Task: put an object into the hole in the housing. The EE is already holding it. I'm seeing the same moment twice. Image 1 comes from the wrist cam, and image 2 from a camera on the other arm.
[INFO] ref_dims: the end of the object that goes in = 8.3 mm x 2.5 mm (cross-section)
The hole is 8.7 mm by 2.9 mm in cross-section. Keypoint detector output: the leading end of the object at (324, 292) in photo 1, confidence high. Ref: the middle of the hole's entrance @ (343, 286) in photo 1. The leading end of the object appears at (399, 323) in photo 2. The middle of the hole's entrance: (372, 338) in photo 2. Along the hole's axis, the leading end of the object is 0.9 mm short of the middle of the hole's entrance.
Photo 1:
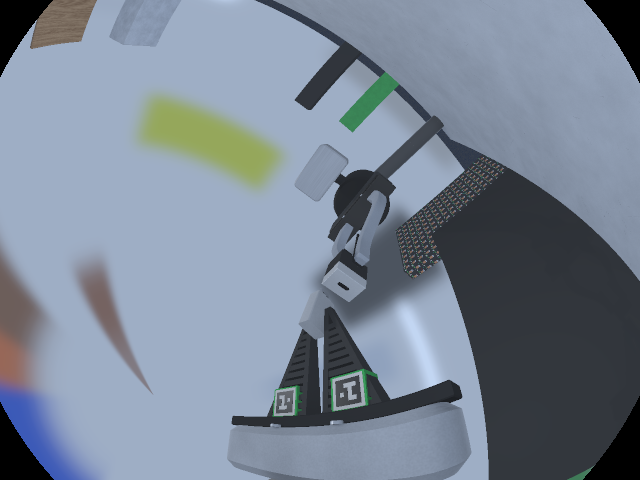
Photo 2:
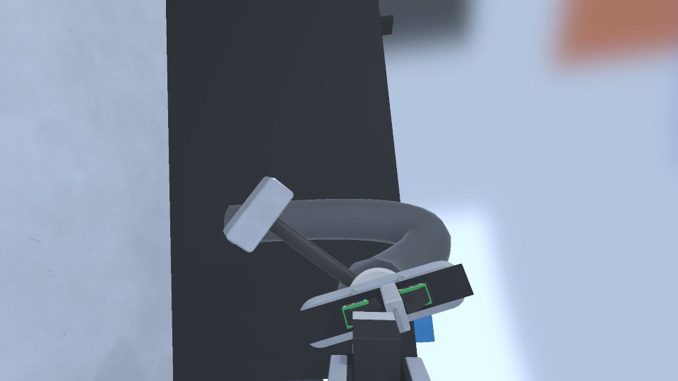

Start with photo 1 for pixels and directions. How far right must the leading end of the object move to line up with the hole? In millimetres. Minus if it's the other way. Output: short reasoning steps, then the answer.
Tip at (324, 292), hole at (343, 286)
Gap along the axis ≈ 0.9 mm
Pushed straight in, it lands at (325, 291)
Its miss has a component of 16.4 px left
Scale that way ≈ 1.57 px/mm
Offset = 16.4 / 1.57 = 10.4 mm
Final answer: 10.4

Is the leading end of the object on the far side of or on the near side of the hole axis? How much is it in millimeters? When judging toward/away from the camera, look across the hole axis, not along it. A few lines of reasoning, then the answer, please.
Photo 1: tip at (324, 292), hole at (343, 286)
Photo 2: tip at (399, 323), hole at (372, 338)
Let g be the gap along the axis, d the offset away from photo 1's camera, and s the offset to the right in photo 1
s ≈ -10.4 mm
In photo 1 it looks 6.2 mm out along the axis: 0.64 g + 0.77 d + 0.04 s = 6.2
In photo 2 it looks 4.3 mm out along the axis: 0.43 g - 0.5 d - 0.75 s = 4.3
Solving: g = 0.9 mm, d = 7.8 mm
Final answer: 7.8 mm to the far side

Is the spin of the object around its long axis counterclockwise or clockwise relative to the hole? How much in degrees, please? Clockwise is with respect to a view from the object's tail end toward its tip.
17° clockwise
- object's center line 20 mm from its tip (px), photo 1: (317, 314)
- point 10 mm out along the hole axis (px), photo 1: (341, 297)
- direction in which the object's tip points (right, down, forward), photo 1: [0.23, -0.46, 0.86]
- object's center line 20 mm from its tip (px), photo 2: (393, 305)
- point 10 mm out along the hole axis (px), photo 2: (371, 327)
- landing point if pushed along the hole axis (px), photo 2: (400, 324)
